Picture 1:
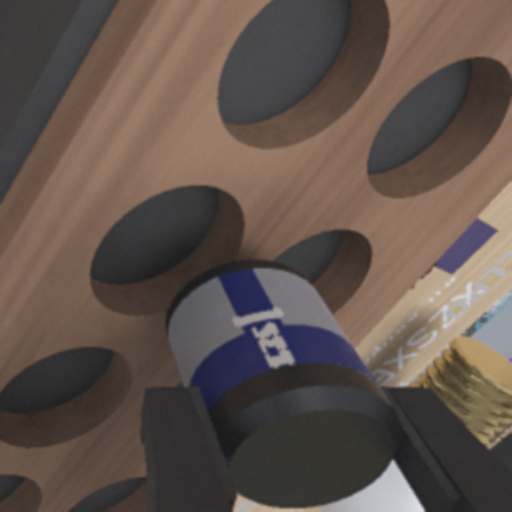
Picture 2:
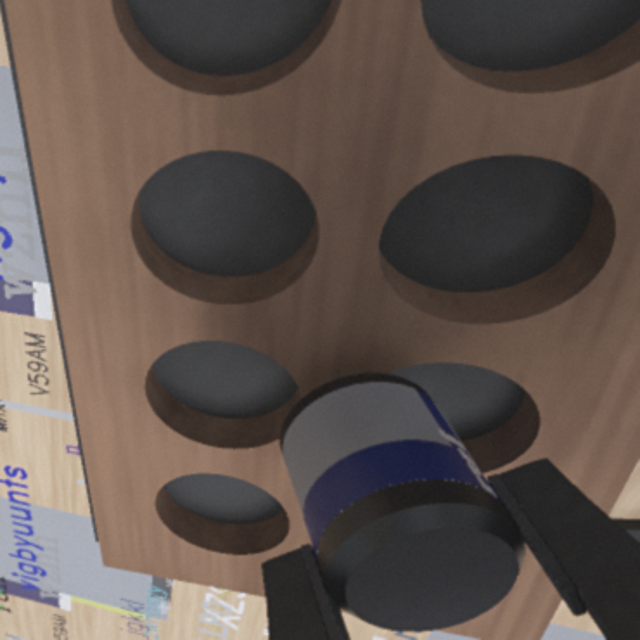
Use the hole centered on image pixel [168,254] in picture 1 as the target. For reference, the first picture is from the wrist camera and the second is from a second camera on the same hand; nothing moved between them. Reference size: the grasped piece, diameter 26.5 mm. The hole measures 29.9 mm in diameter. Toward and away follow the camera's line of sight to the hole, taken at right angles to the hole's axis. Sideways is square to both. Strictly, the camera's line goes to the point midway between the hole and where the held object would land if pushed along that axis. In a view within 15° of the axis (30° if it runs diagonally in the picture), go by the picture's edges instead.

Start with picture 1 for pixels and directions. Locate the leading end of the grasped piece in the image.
(236, 308)

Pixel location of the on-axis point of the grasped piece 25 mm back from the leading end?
(300, 439)

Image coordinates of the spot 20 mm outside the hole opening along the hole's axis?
(238, 347)

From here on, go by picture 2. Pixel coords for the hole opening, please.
(441, 423)

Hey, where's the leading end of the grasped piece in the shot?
(353, 424)

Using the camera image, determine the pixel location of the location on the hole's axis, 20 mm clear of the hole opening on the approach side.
(467, 529)

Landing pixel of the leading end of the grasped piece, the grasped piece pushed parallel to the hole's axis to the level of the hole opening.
(350, 397)

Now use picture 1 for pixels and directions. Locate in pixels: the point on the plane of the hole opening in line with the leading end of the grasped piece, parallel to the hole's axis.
(217, 284)

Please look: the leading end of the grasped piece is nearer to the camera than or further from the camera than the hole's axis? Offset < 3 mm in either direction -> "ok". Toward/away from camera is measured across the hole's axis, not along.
further

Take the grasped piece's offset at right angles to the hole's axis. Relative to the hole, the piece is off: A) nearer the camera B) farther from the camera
B

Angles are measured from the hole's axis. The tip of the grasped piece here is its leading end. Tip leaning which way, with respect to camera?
Away from the camera.
